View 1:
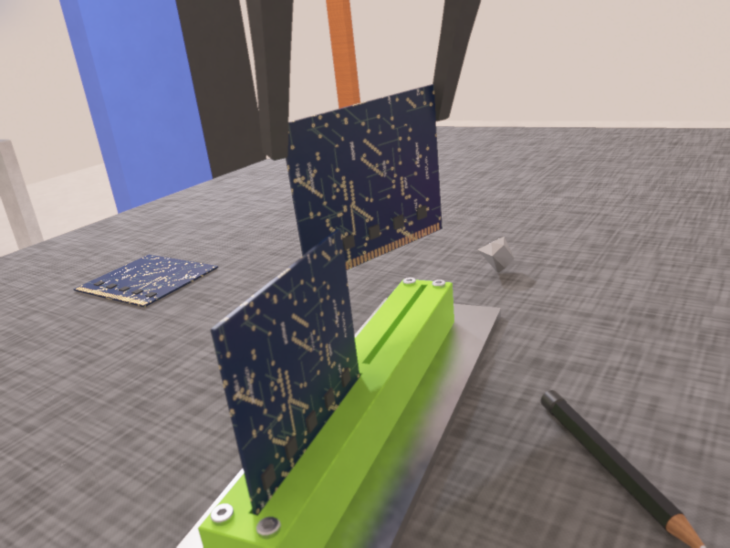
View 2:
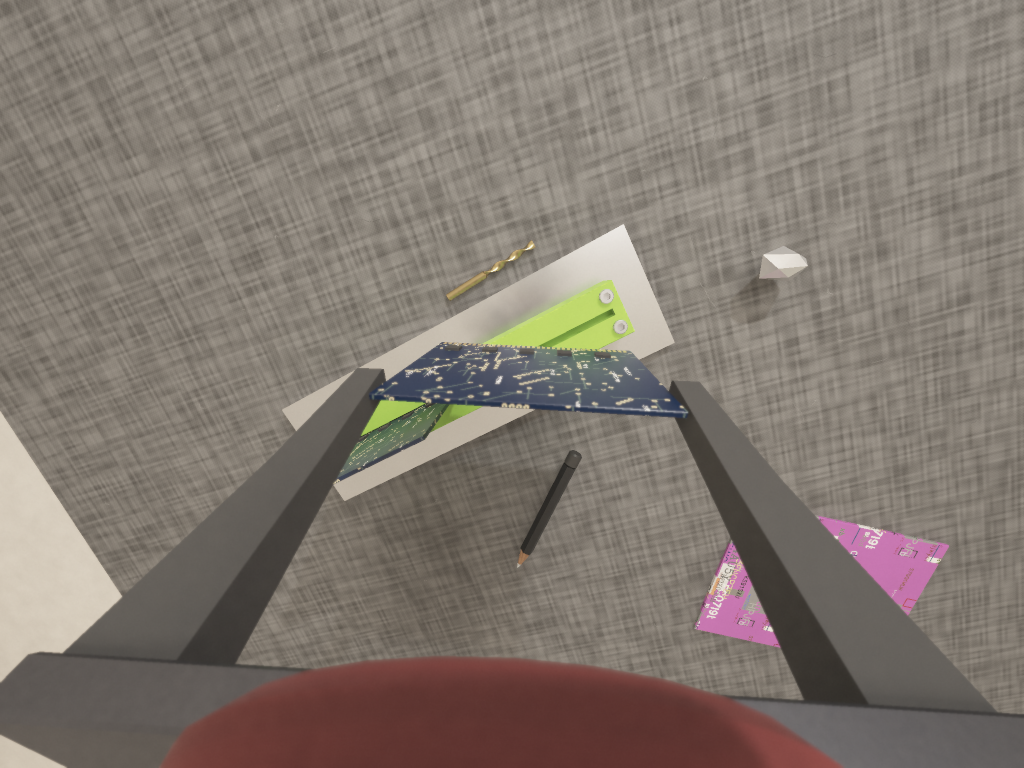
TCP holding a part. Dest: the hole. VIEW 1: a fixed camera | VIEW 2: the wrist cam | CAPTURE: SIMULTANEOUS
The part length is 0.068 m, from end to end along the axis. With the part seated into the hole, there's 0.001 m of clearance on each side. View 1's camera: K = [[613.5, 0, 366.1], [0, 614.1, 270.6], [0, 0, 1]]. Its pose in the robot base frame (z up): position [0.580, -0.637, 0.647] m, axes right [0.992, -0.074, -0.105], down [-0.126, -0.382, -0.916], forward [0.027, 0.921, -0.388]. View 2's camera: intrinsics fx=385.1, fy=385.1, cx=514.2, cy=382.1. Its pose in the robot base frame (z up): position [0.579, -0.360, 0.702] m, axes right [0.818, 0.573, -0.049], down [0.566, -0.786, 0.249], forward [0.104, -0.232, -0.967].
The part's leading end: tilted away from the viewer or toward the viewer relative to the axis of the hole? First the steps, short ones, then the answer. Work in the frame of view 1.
Leading end at (379, 255)
50 mm back along its center line: (367, 146)
If it were straight, that would be at (367, 144)
The difference has a component of 1.4 px toward the viewer
At about 0.49 px/mm, that's 1.4 / 0.49 = 2.9 mm
Its tail end leans asin(2.9 / 50) = 3° that way, so its leading end points away from the viewer
Answer: Away
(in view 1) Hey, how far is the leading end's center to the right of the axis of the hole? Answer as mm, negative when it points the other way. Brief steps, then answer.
Leading end at (379, 255), hole at (398, 319)
Gap along the axis ≈ 31.7 mm
Pushed straight in, it lands at (386, 318)
Its miss has a component of 12.2 px to the left
Scale that way ≈ 2.14 px/mm
Offset = 12.2 / 2.14 = 5.7 mm
Answer: -5.7
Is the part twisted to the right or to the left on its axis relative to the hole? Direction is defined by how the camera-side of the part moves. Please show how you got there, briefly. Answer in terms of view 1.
Across its leading end, its midline runs from (311, 285) to (438, 229)
Matched to the hole, that would run from (346, 294) to (406, 224)
So it's rolled about 30° to the left
Answer: Left
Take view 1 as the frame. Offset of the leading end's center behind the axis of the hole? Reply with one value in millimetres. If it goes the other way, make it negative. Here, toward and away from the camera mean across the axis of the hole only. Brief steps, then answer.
Leading end at (379, 255), hole at (398, 319)
Gap along the axis ≈ 31.7 mm
Pushed straight in, it lands at (386, 318)
Its miss has a component of 2.6 px away from the viewer
Scale that way ≈ 0.99 px/mm
Offset = 2.6 / 0.99 = 2.6 mm
Answer: 2.6
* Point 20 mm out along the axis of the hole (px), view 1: (394, 280)
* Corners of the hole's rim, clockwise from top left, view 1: (421, 284), (428, 284), (369, 364), (361, 363)
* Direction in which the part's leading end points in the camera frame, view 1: [0.11, 0.89, 0.44]
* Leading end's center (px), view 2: (534, 348)
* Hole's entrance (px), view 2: (539, 349)
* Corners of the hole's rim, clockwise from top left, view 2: (468, 381), (612, 308), (615, 314), (472, 387)
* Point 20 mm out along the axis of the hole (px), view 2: (540, 356)
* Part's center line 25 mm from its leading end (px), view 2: (531, 362)
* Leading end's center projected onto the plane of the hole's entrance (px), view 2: (534, 337)
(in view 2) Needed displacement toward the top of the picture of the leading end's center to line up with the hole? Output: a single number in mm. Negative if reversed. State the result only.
-5.7
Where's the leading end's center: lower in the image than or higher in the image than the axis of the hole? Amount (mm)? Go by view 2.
5.7 mm higher
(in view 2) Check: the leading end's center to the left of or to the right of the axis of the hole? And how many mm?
2.8 mm left
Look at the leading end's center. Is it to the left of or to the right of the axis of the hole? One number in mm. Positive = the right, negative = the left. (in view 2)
-2.8
